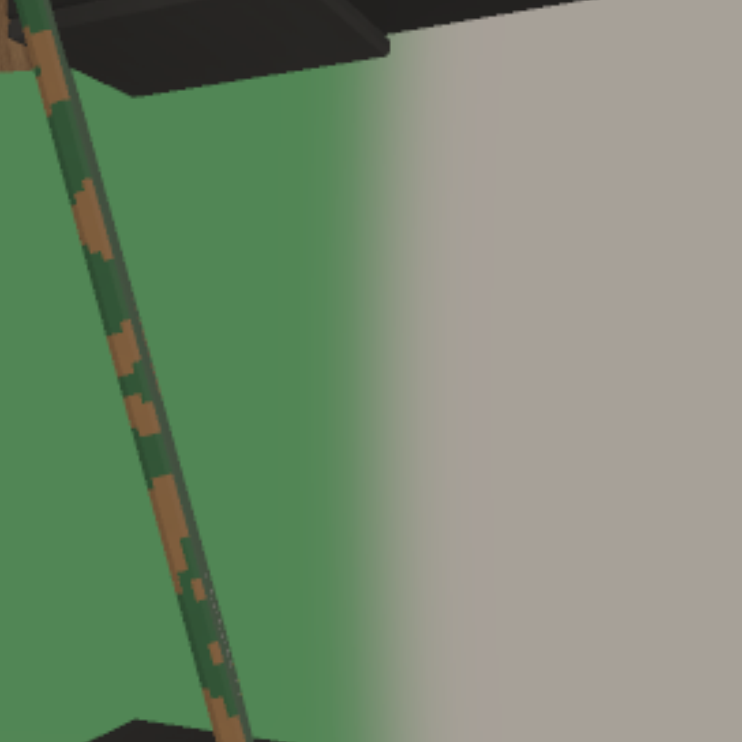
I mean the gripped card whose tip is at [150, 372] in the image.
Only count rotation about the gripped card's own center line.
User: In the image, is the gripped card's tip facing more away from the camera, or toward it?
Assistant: away
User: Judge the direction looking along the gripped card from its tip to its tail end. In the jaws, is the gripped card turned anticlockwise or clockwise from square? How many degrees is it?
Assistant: 15 deg clockwise
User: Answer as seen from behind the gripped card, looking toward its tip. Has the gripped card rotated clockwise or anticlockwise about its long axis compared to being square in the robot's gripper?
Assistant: anticlockwise
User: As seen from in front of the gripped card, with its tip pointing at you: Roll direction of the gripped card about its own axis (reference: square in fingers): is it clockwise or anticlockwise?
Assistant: clockwise
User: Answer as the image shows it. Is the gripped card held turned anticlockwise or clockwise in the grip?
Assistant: anticlockwise
